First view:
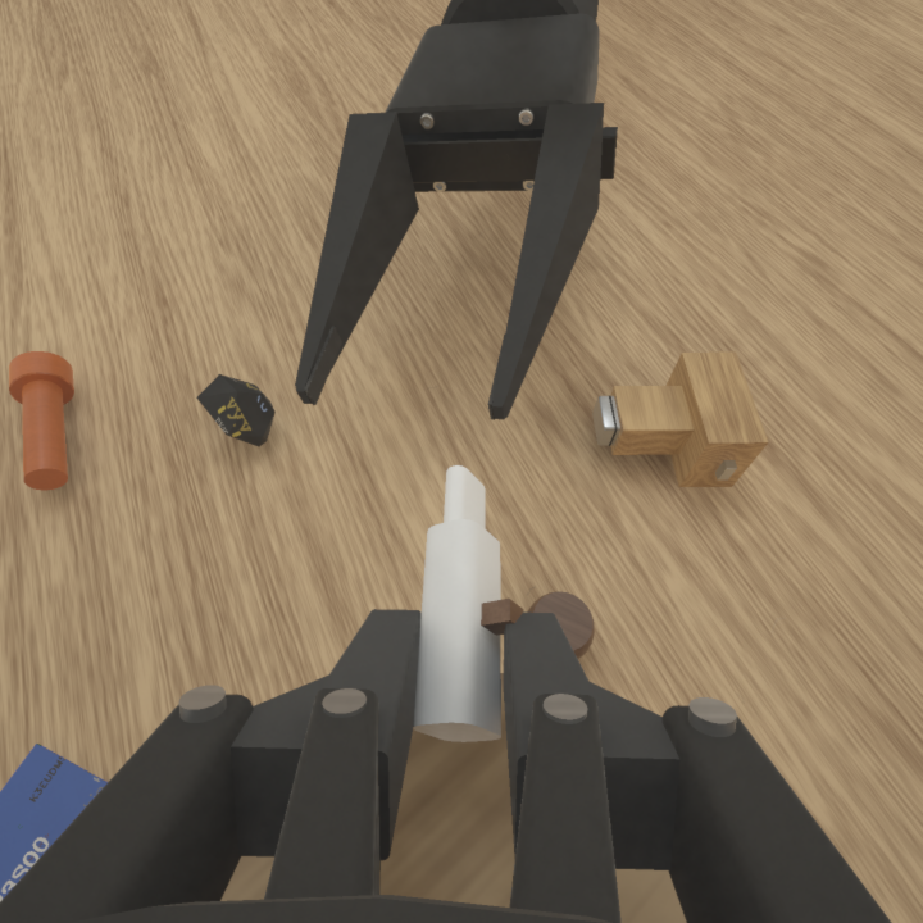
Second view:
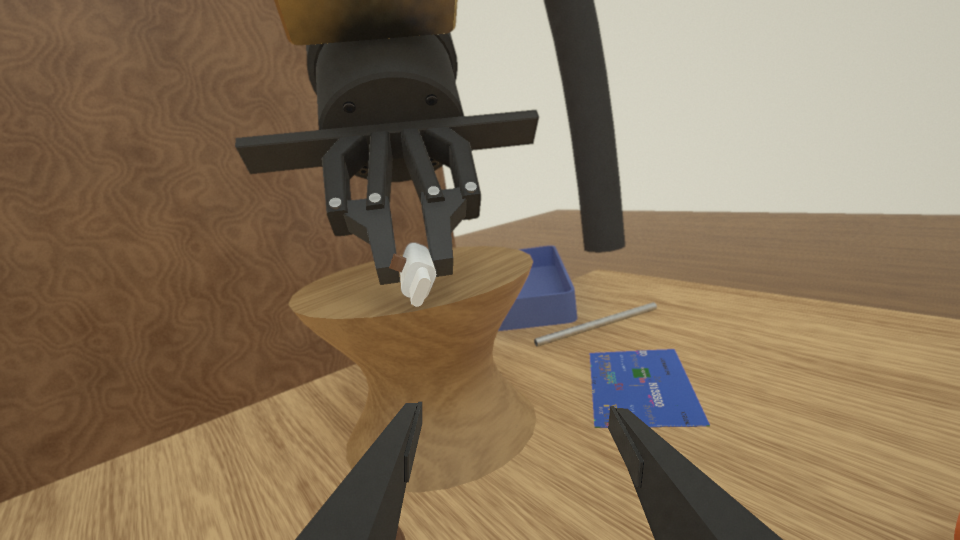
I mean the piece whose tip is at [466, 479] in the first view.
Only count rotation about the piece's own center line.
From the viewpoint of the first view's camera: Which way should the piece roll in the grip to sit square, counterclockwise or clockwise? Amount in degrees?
29 degrees clockwise
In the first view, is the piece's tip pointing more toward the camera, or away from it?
away
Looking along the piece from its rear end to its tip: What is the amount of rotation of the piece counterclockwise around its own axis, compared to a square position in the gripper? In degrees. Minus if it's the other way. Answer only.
29
